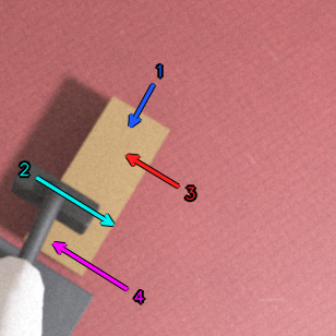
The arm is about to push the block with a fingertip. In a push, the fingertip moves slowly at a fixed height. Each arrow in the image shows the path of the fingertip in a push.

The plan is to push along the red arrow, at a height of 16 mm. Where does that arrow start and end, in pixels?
From [177, 186] to [128, 156]

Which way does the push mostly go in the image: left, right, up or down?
left

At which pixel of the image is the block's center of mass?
[96, 187]

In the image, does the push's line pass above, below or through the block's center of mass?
Above it

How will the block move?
It slides, and turns counterclockwise by about 15° (seen from above).
